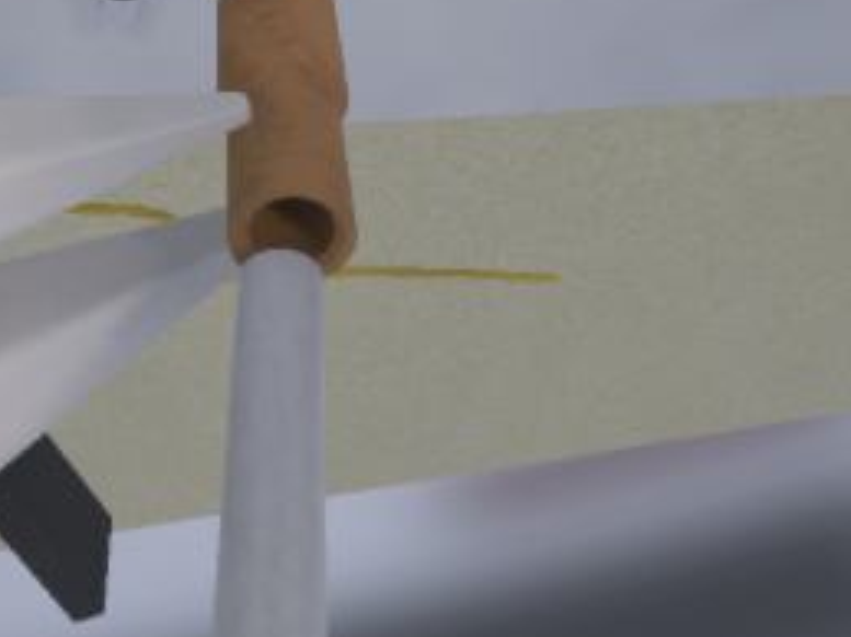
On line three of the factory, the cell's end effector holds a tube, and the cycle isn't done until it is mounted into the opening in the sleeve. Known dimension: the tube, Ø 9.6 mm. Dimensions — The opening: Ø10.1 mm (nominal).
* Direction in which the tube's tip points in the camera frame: [0.05, -0.55, 0.83]
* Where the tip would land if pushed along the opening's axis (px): (279, 252)
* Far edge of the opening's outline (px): (294, 270)
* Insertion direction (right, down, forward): [-0.01, -0.54, 0.84]

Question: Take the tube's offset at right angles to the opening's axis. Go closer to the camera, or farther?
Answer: Closer.

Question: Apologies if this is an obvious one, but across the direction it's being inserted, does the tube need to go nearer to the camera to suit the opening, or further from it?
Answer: nearer

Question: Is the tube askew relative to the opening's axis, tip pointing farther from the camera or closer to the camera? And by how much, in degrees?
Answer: 0.9° closer

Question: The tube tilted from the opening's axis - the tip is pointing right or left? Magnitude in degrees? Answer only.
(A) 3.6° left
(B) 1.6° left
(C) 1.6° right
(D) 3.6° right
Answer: D
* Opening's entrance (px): (292, 237)
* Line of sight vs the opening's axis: 40.0°
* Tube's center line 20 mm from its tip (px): (276, 421)
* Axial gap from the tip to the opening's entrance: 4.9 mm
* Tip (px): (281, 281)
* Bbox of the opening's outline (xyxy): [248, 202, 335, 270]
